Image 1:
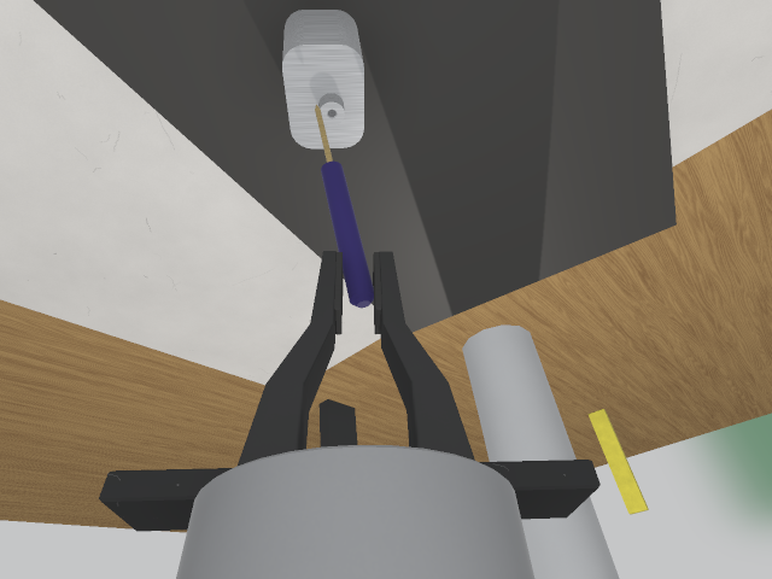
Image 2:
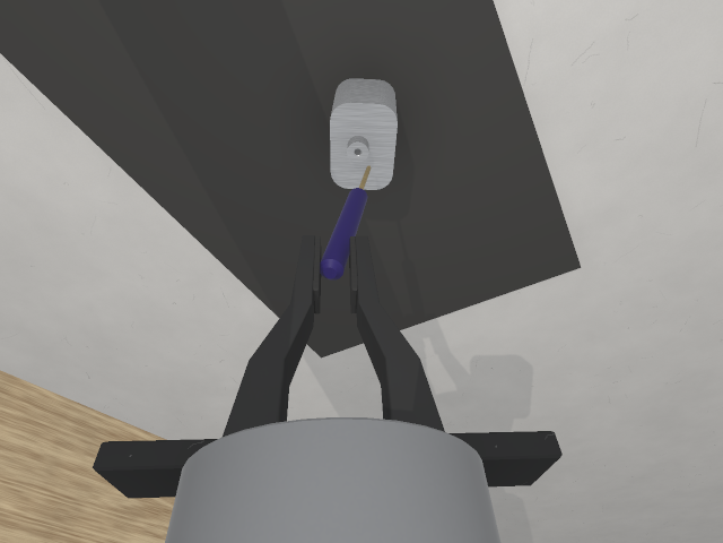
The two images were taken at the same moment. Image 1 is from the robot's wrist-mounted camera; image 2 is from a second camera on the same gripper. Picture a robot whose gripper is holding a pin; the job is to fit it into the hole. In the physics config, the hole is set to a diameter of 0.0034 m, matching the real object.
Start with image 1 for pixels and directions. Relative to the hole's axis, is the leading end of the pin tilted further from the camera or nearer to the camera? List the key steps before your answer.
If it were straight, the pin would be seen about 29° from end-on
It's seen about 37° from end-on
Its back end leans 37 - 29 = 8° further from the camera, so its leading end points nearer to the camera
=> nearer
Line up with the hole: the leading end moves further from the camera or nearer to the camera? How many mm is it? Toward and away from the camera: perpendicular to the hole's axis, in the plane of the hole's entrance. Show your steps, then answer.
Image 1: leading end at x=316, y=104, hole at x=332, y=114
Image 2: leading end at x=369, y=165, hole at x=357, y=152
Let g be the gap along the axis, d the offset away from image 1's camera, and s the offset to the right in image 1
s ≈ -6.4 mm
In image 1 it looks -3.9 mm out along the axis: 0.5 g + 0.86 d + 0.03 s = -3.9
In image 2 it looks 6.0 mm out along the axis: 0.45 g - 0.89 d + 0.03 s = 6.0
Solving: g = 2.4 mm, d = -5.7 mm
=> further, 5.7 mm
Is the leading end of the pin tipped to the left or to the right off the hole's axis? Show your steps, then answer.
Leading end at x=316, y=104
50 mm back along its center line: x=337, y=192
If it were straight, that would be at x=319, y=179
The difference has a component of 17.3 px to the right
At about 2.81 px/mm, that's 17.3 / 2.81 = 6.2 mm
Its back end leans asin(6.2 / 50) = 7° that way, so its leading end points to the left
=> left
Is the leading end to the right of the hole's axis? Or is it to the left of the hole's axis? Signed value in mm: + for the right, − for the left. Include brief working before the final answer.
Leading end at x=316, y=104, hole at x=332, y=114
Gap along the axis ≈ 2.4 mm
Pushed straight in, it lands at x=316, y=101
Its miss has a component of 15.0 px to the left
Scale that way ≈ 2.35 px/mm
Offset = 15.0 / 2.35 = 6.4 mm
=> -6.4
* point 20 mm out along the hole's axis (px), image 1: x=334, y=140
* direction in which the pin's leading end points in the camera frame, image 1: [-0.23, -0.84, 0.49]
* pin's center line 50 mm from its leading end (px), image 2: x=353, y=208
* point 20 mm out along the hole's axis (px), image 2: x=356, y=172
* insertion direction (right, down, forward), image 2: [0.03, -0.67, 0.74]
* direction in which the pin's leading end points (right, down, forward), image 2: [0.15, -0.56, 0.82]
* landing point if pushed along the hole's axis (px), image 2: x=369, y=163
